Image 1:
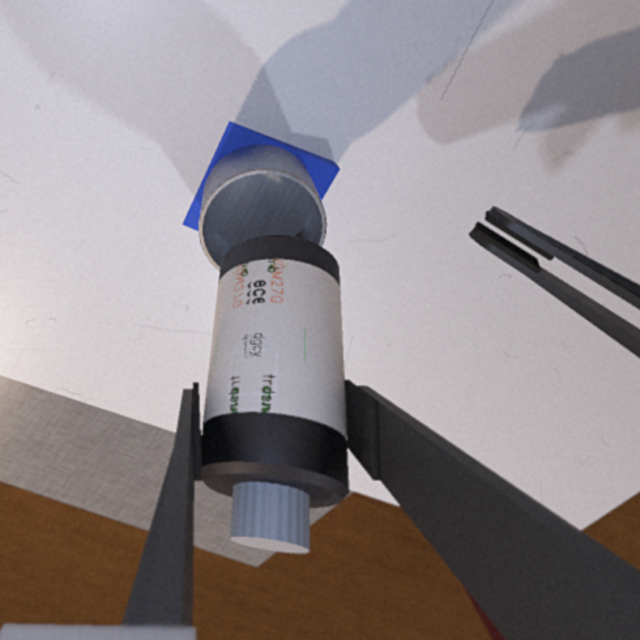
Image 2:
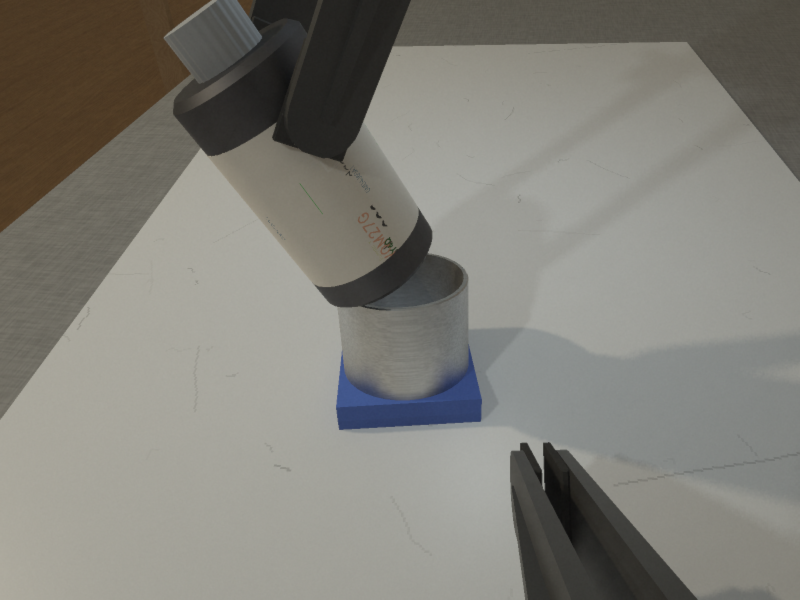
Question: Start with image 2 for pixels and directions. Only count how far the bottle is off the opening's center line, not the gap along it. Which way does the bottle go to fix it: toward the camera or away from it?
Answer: Away from the camera, 8.7 mm.
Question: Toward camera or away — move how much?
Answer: 8.7 mm away from the camera.
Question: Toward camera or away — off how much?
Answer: 8.7 mm toward the camera.
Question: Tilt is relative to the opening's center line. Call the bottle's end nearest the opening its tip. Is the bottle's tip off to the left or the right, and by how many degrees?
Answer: The right, 28°
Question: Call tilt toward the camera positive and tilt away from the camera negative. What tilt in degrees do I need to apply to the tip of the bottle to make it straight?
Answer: +8°
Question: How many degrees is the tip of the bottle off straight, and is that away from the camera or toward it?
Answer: 8°, away from the camera
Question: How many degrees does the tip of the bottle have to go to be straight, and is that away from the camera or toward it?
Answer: 8°, toward the camera
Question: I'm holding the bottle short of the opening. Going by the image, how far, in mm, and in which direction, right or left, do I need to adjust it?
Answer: 6.3 mm, right
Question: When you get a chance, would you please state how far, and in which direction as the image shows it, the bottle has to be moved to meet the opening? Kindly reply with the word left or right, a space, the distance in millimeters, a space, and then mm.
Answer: right 6.3 mm
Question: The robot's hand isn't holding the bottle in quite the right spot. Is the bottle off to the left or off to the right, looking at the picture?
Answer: It's off to the left.
